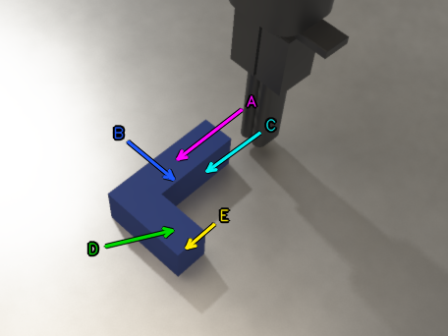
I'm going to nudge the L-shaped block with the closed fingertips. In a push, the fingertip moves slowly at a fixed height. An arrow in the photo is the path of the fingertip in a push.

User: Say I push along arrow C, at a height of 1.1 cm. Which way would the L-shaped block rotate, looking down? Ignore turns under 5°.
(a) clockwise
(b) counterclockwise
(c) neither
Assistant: c
